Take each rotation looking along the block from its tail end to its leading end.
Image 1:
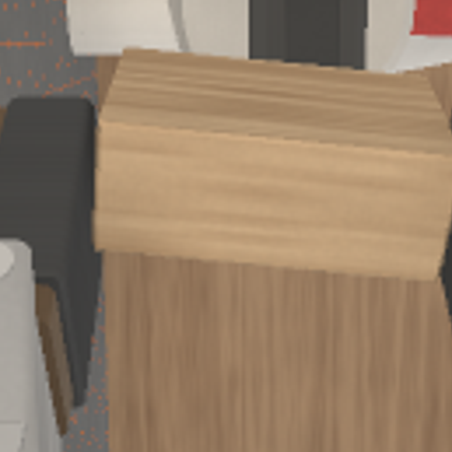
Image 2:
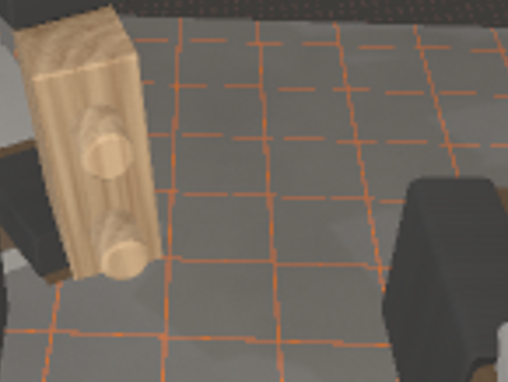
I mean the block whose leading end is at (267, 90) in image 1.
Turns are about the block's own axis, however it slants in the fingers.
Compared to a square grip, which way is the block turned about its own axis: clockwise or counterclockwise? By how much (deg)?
6° clockwise
